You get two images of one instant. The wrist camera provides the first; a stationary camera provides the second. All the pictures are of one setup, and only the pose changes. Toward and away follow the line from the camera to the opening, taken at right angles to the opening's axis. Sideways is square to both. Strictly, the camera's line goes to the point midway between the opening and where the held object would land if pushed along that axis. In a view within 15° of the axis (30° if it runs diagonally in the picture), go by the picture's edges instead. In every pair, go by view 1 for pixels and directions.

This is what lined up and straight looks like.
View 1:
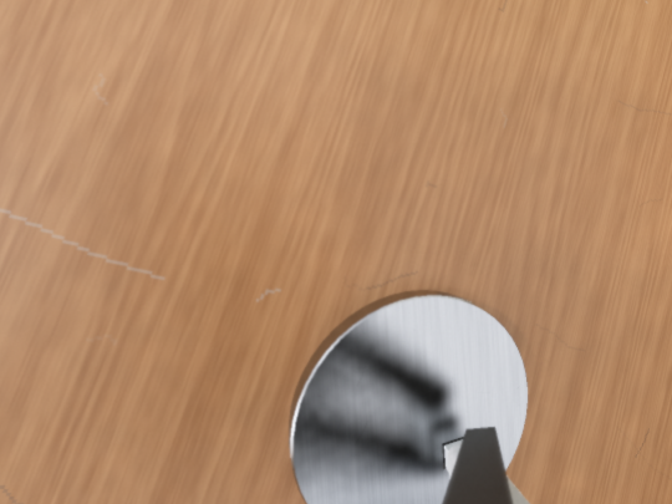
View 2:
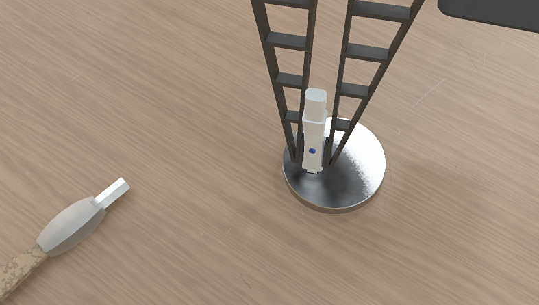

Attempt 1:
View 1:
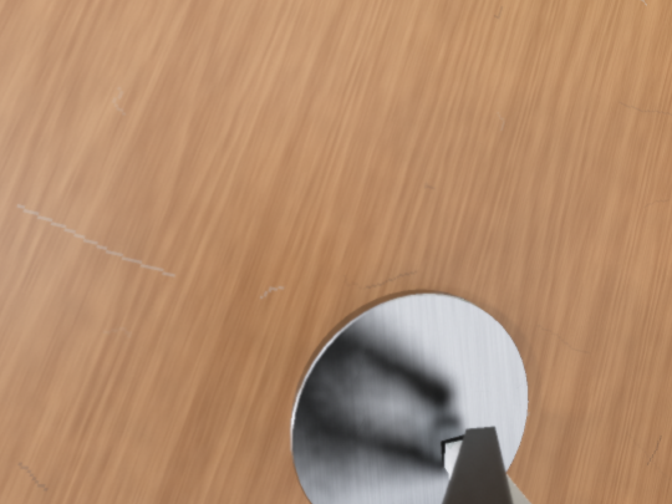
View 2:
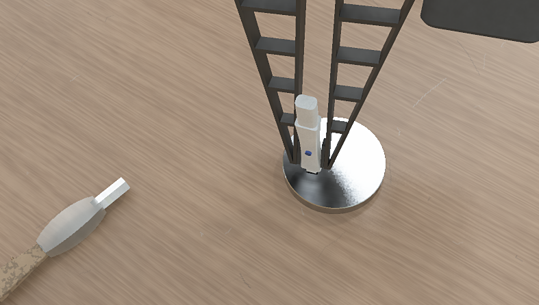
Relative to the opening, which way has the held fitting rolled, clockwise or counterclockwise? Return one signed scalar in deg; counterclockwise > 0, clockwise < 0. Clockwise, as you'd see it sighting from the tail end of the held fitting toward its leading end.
-6
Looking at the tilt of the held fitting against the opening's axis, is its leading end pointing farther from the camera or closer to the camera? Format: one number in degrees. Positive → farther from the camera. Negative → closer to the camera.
-4
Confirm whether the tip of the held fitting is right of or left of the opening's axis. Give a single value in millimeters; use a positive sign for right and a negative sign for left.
0.0
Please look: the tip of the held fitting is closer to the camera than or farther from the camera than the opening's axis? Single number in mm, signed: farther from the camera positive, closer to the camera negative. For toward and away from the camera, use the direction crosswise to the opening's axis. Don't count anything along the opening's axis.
0.0

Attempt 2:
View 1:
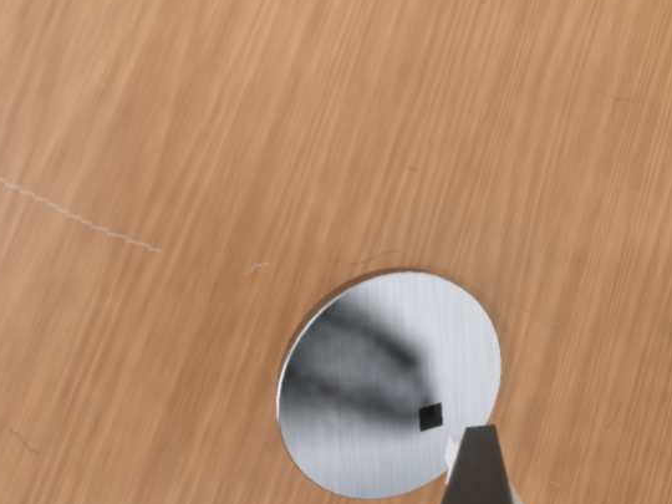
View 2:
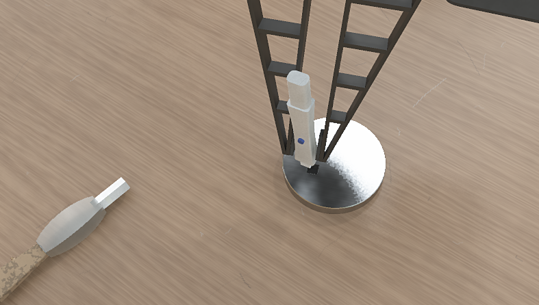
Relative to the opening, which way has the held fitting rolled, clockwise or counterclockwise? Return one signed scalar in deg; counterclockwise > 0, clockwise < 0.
-15
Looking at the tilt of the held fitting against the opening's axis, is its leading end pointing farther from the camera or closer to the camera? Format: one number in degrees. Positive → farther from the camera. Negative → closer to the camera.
-3
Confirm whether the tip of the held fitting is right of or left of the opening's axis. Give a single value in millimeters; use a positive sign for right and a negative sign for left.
0.9
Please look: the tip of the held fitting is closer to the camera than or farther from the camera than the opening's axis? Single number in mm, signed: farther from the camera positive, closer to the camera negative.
3.1

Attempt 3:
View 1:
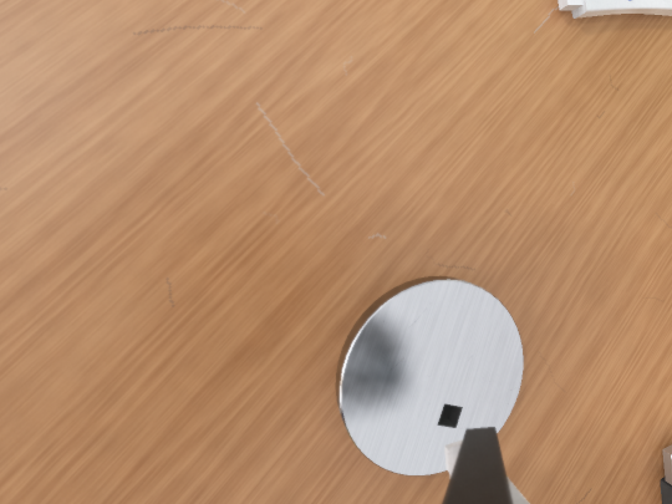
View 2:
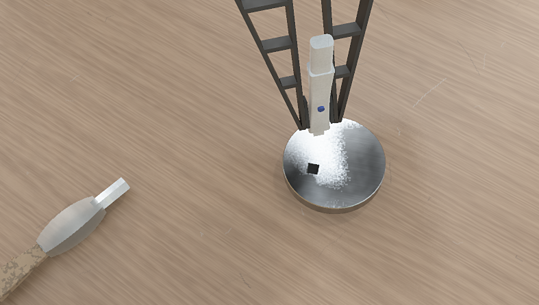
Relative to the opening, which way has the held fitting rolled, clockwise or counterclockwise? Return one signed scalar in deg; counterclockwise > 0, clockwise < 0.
25
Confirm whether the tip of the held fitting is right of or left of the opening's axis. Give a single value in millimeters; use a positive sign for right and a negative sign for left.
-4.3
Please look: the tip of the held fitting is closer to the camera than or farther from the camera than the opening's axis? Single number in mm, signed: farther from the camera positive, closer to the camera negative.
-7.1

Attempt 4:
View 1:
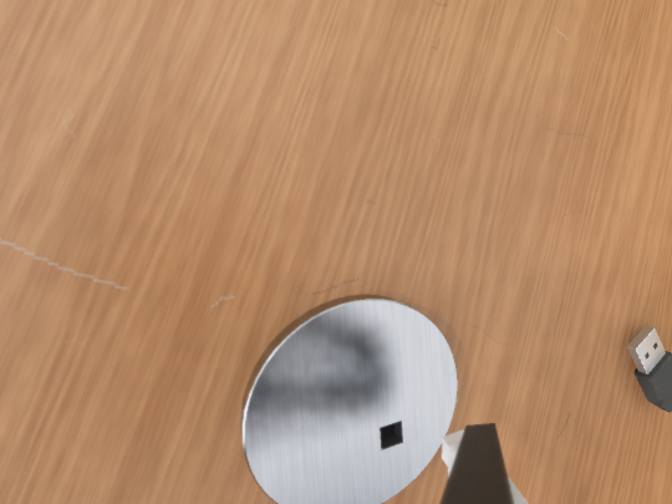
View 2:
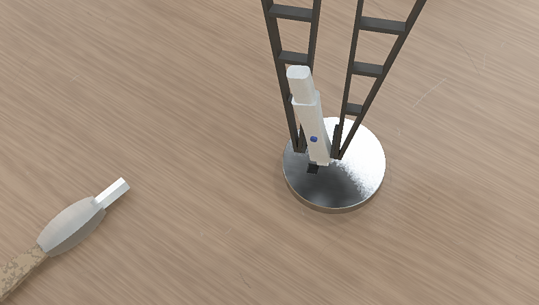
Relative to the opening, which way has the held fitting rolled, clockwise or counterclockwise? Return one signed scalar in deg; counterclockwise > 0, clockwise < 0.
0
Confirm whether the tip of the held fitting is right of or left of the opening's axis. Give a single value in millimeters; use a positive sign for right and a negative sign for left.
8.4
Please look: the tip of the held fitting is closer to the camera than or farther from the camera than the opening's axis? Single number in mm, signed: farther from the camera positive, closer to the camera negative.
-1.6
